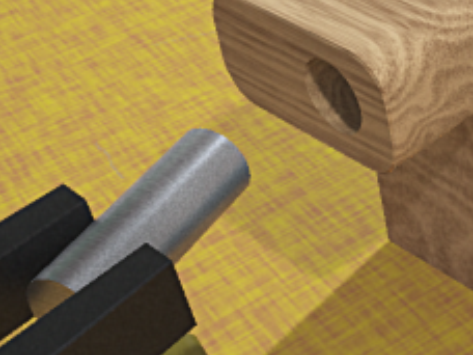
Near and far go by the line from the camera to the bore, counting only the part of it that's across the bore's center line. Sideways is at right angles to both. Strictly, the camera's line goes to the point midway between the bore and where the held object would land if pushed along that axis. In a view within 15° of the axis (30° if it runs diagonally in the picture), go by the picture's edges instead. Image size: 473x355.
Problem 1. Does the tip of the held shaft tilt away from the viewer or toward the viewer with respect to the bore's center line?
away

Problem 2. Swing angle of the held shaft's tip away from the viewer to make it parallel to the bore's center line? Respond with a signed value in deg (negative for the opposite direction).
-14

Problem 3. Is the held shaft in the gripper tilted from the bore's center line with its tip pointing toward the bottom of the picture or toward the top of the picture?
up
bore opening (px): (332, 96)
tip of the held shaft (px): (215, 161)
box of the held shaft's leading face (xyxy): [181, 128, 250, 193]
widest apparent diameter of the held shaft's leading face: 82 px
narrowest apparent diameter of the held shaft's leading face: 49 px
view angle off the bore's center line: 63 degrees
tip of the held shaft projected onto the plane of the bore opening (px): (328, 91)
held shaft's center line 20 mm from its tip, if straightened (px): (136, 209)
